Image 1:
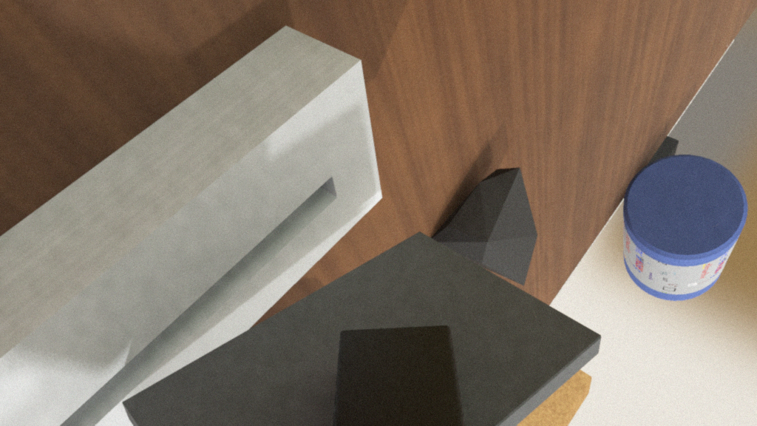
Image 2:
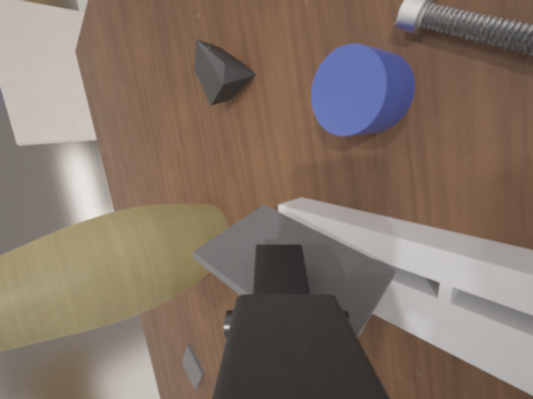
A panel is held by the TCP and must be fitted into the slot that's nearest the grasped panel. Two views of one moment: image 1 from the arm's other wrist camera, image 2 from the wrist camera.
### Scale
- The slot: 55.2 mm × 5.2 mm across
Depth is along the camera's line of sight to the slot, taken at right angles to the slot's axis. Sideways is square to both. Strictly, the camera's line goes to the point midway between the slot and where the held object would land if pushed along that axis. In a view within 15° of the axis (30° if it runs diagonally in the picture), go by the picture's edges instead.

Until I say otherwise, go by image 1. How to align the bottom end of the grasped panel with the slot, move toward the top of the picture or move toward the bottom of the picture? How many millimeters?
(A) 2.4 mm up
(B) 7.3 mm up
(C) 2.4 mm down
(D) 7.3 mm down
D
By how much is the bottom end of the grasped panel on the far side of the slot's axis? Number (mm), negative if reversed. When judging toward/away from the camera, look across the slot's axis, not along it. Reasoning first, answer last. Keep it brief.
Image 1: leading end at (292, 312), slot at (203, 308)
Image 2: leading end at (320, 235), slot at (352, 257)
Let g be the gap along the axis, d the offset away from image 1's camera, and s the offset downward in image 1
s ≈ -7.3 mm
In image 1 it looks 10.5 mm out along the axis: 0.82 g + 0.58 d + 0.03 s = 10.5
In image 2 it looks 4.9 mm out along the axis: 0.65 g - 0.4 d - 0.65 s = 4.9
Solving: g = 6.2 mm, d = 9.7 mm
So: +9.7
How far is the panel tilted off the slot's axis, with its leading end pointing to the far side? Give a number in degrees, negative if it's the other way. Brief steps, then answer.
If it were straight, the panel would be seen about 61° from end-on
It's seen about 48° from end-on
Its back end leans 61 - 48 = 13° to the near side, so its leading end points to the far side
So: +13
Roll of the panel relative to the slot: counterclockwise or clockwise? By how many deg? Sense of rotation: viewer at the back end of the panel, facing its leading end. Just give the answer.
14° clockwise
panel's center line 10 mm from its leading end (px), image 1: (332, 346)
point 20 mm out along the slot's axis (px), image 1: (304, 390)
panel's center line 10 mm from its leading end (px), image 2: (304, 250)
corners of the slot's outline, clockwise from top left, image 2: (295, 230), (440, 282), (437, 298), (295, 242)
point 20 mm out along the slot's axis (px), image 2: (316, 280)
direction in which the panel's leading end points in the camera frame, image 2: [0.65, -0.42, 0.63]
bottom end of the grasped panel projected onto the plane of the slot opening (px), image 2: (330, 230)
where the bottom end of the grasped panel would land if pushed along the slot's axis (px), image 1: (264, 291)
